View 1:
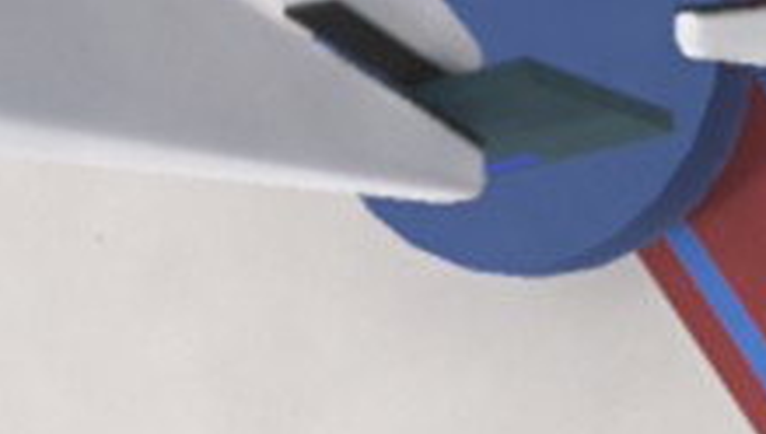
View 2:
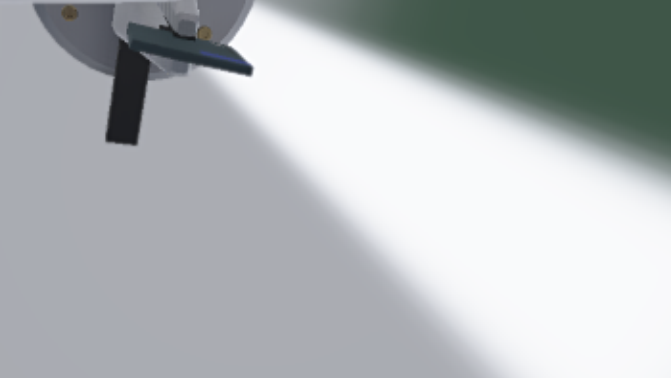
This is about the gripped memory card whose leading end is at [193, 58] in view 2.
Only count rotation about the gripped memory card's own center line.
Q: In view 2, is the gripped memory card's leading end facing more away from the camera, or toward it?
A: Toward
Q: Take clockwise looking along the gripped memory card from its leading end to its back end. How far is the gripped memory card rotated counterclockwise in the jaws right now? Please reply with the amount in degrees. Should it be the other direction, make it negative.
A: -4
